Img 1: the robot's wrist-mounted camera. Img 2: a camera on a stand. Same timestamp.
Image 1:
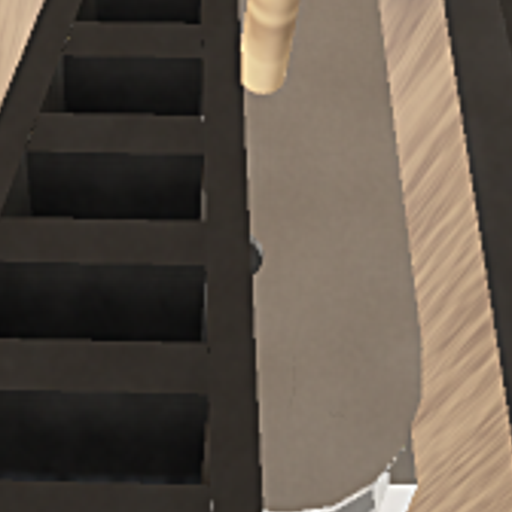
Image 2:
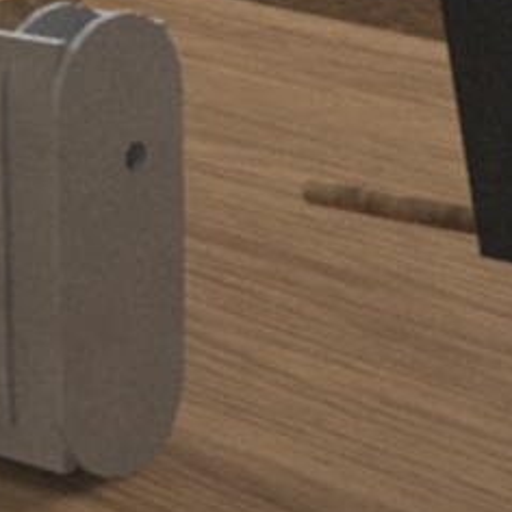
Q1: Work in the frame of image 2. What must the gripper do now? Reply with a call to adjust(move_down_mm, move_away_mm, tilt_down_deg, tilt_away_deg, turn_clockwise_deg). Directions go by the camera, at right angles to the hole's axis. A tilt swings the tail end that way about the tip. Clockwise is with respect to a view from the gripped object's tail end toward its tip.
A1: adjust(-0.1, 0.2, 0, 2, 0)

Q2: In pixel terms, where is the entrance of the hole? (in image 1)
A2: (239, 254)

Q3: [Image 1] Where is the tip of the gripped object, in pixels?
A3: (261, 72)

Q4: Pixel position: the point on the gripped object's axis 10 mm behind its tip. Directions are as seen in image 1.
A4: (270, 17)

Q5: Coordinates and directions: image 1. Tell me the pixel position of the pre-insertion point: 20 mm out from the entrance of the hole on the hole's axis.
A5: (248, 172)

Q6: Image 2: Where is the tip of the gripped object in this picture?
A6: (310, 190)

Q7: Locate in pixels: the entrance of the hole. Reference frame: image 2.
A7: (136, 156)

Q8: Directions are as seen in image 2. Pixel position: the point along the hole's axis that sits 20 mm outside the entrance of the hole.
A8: (220, 172)

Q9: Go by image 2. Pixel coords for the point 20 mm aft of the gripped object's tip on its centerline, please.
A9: (401, 207)

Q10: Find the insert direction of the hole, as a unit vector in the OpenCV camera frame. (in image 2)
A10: [-0.75, -0.22, 0.63]

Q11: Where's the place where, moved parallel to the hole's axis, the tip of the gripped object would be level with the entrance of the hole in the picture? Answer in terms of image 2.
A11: (135, 157)

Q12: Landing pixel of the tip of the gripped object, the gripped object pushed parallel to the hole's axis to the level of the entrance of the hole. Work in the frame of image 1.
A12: (241, 253)

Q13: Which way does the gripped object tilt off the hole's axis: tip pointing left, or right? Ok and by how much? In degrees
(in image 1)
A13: 1.6° left
